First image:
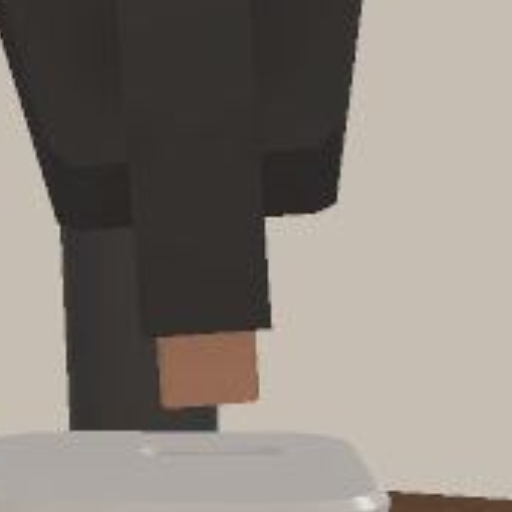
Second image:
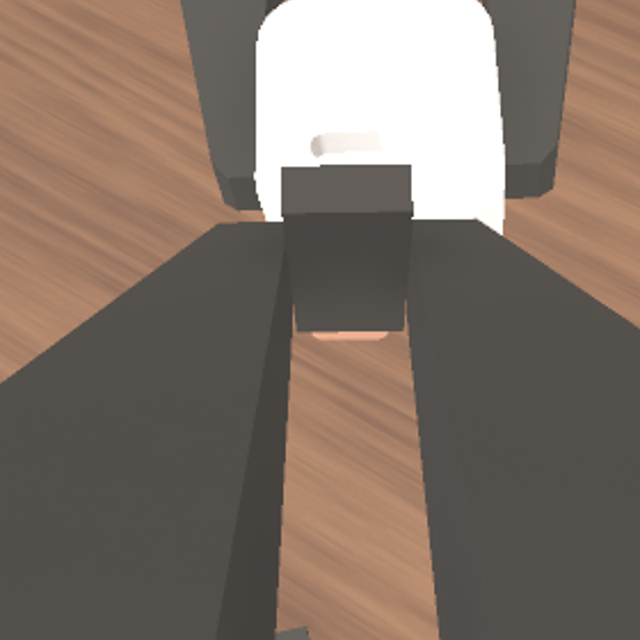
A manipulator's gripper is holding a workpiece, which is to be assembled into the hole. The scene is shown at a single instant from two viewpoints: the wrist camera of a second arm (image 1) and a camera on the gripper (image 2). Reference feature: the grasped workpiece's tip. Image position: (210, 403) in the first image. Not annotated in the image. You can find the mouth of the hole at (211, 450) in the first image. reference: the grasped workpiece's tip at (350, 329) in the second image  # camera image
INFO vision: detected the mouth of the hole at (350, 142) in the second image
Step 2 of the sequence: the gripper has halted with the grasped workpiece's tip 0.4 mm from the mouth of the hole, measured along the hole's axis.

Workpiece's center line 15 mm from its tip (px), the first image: (196, 206)
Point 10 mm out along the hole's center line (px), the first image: (211, 297)
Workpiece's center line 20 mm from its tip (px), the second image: (348, 254)
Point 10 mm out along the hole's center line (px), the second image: (342, 98)
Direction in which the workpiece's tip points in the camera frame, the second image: [0.05, 0.51, 0.86]
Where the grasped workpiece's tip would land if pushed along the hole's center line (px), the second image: (350, 331)
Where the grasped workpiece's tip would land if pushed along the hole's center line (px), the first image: (210, 408)
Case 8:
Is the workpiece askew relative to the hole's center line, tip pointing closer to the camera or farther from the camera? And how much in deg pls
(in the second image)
1 degree farther
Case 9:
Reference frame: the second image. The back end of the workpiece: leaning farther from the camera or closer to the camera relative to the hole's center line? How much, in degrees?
1 degree closer
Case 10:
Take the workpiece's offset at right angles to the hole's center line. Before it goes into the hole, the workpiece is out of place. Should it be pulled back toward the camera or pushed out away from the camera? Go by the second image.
Pushed out
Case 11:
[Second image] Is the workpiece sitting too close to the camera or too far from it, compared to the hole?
Too close
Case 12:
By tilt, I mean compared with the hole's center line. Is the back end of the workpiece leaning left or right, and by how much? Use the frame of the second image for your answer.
Right, 4°
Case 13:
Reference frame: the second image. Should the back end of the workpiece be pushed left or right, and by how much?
Left, 4°
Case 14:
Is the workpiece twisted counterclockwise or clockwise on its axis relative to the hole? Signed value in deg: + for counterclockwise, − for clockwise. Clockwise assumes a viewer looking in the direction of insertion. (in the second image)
0
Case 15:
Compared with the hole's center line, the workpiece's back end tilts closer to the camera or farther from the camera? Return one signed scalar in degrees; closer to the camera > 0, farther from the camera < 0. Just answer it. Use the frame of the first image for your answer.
0
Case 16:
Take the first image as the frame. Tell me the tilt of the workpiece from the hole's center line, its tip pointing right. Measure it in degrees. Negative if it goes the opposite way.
+4
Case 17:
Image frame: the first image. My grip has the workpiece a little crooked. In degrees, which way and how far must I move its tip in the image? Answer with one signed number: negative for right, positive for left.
4°
